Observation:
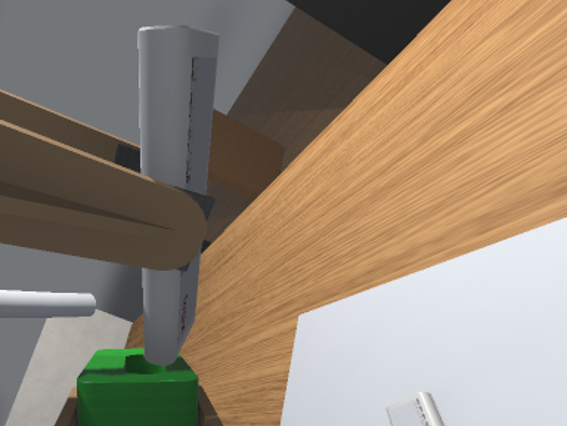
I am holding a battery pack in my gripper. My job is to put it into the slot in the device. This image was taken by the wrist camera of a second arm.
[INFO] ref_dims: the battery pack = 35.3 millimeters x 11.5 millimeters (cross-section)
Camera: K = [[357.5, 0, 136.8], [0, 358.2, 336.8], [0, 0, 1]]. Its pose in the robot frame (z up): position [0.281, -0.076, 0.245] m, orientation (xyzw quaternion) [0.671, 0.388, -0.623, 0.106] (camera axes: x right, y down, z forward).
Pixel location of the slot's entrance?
(146,362)

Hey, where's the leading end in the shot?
(171,337)

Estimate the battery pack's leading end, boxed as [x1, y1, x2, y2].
[146, 313, 193, 365]

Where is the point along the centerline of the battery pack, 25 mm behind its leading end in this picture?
(173,278)

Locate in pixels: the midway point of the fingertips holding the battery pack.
(190,215)

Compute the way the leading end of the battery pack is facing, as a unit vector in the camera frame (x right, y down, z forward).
[0.03, 0.80, 0.60]

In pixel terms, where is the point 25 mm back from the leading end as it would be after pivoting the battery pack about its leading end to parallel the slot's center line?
(171,271)

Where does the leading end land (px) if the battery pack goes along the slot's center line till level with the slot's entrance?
(171,359)

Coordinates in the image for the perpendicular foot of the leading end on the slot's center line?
(145,339)

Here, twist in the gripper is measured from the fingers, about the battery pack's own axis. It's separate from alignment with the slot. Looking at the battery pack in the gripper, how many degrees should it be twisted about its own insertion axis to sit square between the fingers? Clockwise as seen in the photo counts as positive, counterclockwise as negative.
-23°

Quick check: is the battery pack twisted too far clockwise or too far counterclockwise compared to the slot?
clockwise

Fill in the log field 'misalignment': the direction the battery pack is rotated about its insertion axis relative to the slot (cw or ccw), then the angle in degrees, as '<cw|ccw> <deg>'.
cw 23

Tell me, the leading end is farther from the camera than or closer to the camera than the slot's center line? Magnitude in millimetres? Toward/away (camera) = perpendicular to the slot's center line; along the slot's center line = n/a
Hard to tell from this view: somewhere between 2.0 mm farther and 15.0 mm farther. A closer look or another angle would help.

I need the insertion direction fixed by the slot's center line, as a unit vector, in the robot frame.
[0.57, -0.74, -0.37]

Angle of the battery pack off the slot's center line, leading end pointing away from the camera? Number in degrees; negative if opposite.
+31

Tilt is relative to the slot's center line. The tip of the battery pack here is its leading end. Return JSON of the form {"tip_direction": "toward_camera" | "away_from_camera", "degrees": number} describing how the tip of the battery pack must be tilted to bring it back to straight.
{"tip_direction": "toward_camera", "degrees": 31}

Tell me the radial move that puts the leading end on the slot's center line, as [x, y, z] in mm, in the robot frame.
[6.1, -0.4, 10.1]
